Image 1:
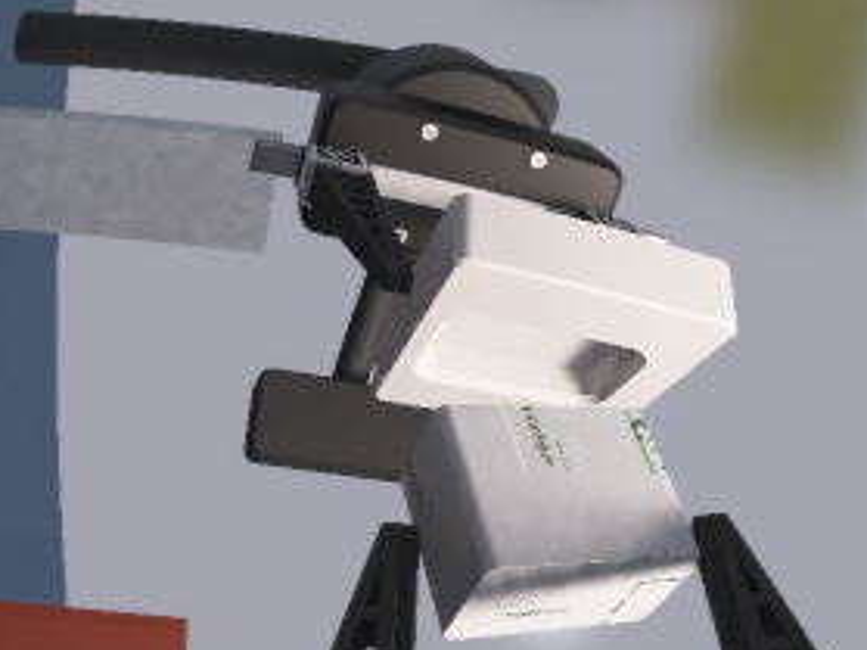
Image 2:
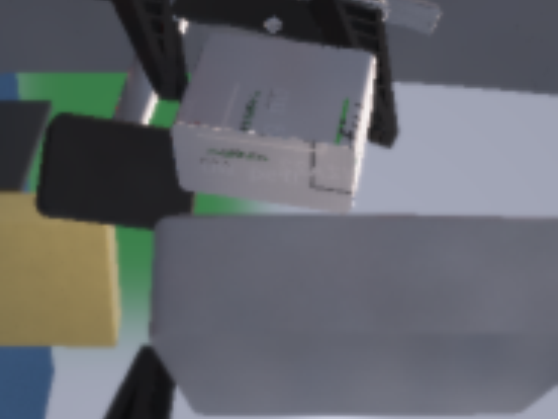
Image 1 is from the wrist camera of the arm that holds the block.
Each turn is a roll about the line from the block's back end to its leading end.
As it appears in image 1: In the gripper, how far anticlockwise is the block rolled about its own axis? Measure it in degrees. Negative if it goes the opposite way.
-22
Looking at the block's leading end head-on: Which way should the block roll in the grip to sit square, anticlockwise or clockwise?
Clockwise
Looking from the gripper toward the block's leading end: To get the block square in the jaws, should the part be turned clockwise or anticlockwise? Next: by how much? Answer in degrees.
Anticlockwise, 22°
